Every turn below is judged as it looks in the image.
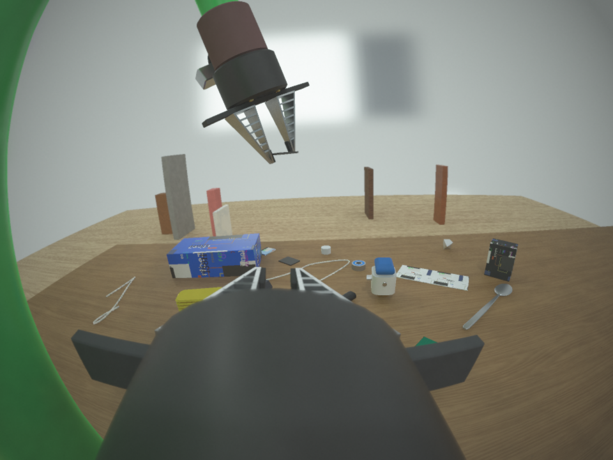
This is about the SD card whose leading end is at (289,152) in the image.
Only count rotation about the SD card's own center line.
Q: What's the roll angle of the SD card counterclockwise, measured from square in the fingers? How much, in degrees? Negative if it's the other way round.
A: -20

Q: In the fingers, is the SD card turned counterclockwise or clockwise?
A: clockwise
